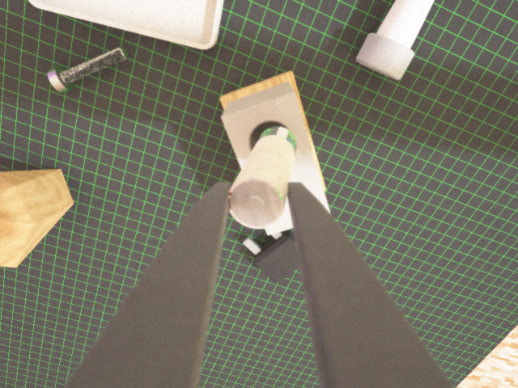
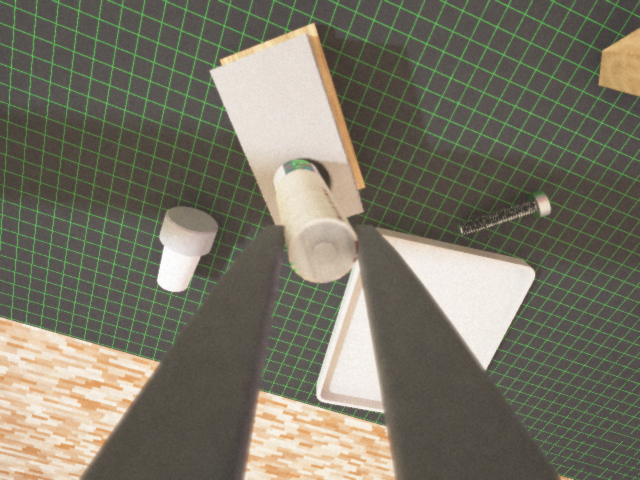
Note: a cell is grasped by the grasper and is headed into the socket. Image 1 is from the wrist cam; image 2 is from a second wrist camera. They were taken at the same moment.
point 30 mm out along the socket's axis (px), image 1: (272, 160)
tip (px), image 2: (297, 182)

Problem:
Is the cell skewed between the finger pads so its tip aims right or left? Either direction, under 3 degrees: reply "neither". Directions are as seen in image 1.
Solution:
right

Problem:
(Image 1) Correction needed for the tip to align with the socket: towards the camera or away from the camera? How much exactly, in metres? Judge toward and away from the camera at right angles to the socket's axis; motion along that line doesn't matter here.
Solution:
towards, 0.0018 m

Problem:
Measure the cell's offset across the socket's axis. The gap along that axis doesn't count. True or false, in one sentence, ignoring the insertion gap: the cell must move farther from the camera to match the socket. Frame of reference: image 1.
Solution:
False, it must not move farther from the camera.
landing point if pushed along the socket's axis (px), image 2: (297, 181)
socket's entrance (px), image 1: (270, 142)

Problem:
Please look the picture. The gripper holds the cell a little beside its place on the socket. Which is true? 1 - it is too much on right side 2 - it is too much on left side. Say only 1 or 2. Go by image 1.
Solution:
1

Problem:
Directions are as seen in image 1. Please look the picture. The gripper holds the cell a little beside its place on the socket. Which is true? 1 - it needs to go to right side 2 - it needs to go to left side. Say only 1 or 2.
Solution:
2
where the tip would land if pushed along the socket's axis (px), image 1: (277, 144)
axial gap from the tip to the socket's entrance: 0.0017 m
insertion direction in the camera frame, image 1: [0.00, -0.43, 0.90]
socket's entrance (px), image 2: (305, 184)
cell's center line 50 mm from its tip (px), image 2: (314, 225)
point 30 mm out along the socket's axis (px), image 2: (303, 208)
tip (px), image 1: (277, 145)

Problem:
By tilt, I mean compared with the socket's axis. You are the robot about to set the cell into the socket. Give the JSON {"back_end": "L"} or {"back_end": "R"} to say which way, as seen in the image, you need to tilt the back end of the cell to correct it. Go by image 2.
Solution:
{"back_end": "L"}

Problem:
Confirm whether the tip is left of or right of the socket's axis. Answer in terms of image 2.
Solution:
left

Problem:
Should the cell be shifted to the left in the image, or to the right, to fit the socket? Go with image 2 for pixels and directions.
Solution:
It should be shifted to the right.
